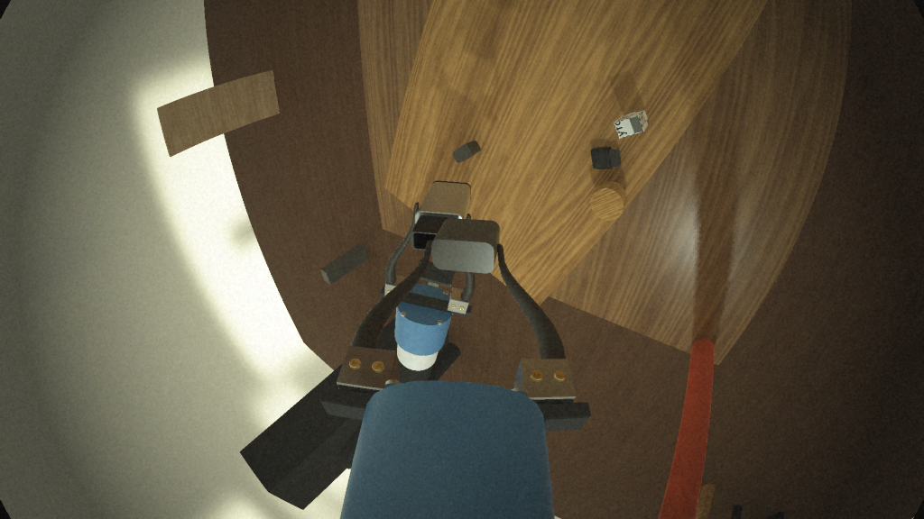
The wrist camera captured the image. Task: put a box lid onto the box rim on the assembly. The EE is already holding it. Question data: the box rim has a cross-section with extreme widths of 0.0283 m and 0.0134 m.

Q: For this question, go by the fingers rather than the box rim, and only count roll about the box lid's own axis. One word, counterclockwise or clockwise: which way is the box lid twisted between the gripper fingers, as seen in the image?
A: counterclockwise
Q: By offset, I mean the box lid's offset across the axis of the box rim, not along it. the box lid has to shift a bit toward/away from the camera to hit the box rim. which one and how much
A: away, 16.6 mm
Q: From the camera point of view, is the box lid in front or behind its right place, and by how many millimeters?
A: In front, 16.6 mm
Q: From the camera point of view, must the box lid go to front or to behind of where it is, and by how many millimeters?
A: To behind, 16.6 mm
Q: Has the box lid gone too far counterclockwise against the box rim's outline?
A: Yes
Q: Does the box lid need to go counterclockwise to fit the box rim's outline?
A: No
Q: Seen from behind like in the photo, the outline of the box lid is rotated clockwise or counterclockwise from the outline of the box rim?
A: counterclockwise
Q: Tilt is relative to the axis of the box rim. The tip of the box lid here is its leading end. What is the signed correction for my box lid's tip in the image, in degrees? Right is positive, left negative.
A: -6°
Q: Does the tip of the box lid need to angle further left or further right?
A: Further left
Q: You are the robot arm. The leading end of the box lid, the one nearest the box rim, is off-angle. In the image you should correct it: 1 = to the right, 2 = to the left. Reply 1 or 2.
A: 2
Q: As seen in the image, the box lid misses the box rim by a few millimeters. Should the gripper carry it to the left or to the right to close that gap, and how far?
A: To the left, 22.2 mm
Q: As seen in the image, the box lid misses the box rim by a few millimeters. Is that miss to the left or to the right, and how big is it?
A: To the right, 22.2 mm
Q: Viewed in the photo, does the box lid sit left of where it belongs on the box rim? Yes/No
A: No
